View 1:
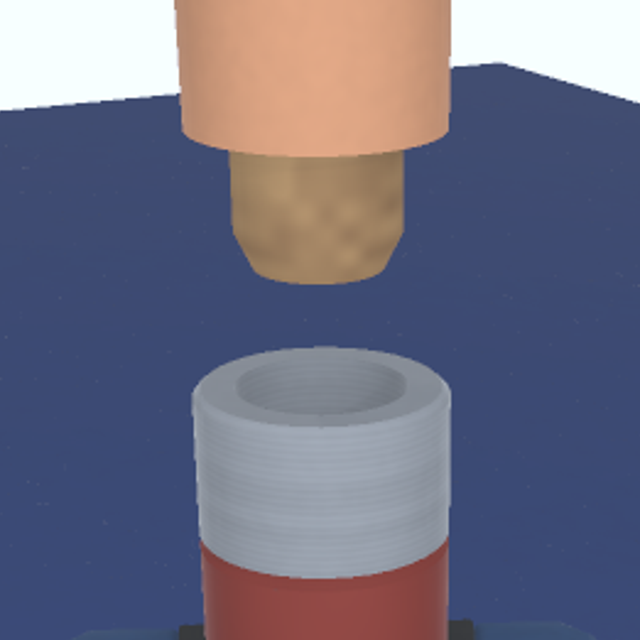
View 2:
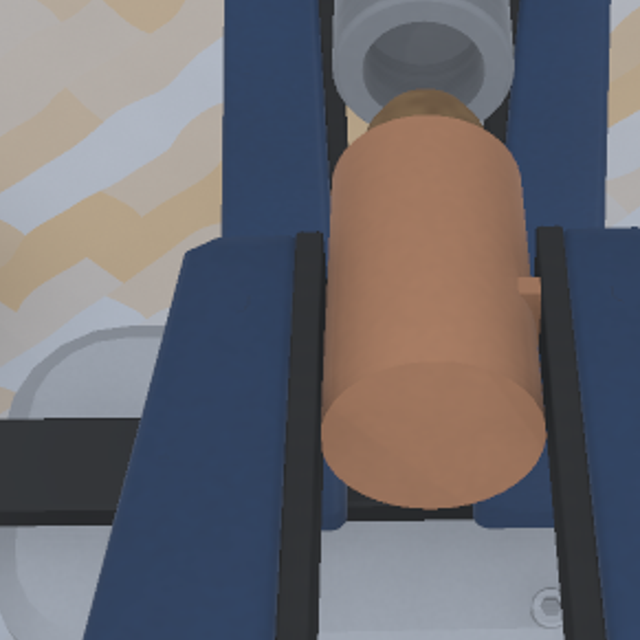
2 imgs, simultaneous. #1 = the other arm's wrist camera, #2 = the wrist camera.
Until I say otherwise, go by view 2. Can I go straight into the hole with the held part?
Yes. It's lined up and straight, so push it straight in.
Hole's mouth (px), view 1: (321, 385)
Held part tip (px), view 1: (319, 265)
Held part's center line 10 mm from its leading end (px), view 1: (314, 34)
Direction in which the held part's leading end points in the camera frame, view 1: [-0.01, 0.87, 0.49]
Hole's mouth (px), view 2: (423, 71)
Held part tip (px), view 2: (425, 125)
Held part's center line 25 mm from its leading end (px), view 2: (433, 419)
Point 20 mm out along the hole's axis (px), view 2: (429, 282)
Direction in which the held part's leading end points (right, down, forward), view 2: [-0.06, -0.71, 0.70]
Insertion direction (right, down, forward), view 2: [-0.06, -0.71, 0.70]
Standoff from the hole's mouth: 6 mm
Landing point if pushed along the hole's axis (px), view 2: (423, 71)
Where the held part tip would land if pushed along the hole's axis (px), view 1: (321, 385)

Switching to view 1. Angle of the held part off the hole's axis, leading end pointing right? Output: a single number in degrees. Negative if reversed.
0
